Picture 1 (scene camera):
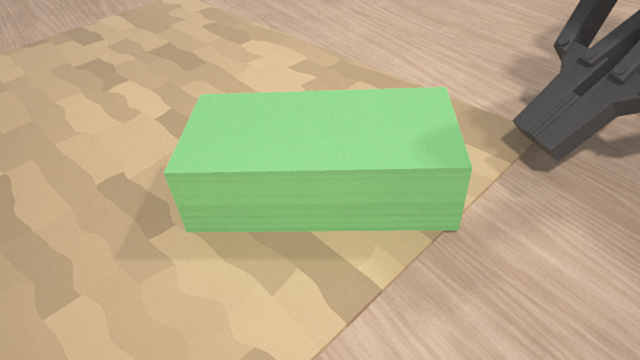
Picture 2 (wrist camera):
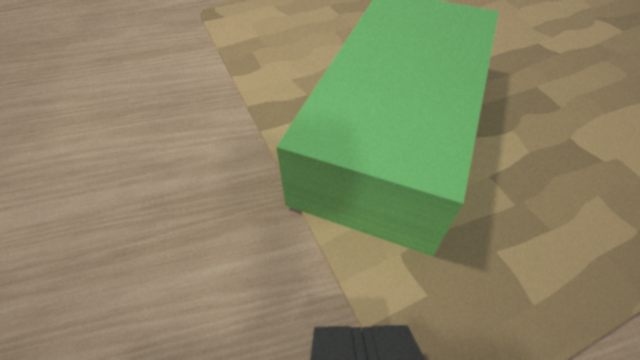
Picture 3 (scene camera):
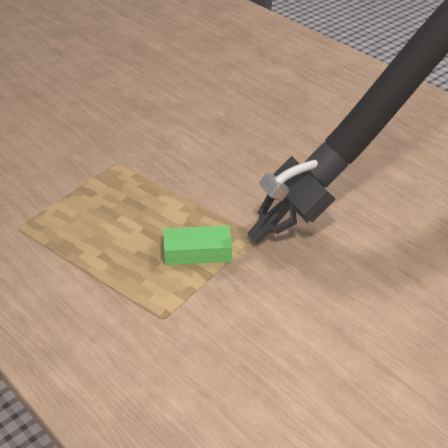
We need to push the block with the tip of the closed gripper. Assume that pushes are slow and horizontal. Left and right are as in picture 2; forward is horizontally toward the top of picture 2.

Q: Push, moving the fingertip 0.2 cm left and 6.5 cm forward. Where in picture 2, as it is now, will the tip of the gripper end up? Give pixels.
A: (344, 154)

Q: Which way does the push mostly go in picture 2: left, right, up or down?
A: up

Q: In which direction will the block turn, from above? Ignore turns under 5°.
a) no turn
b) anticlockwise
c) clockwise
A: c
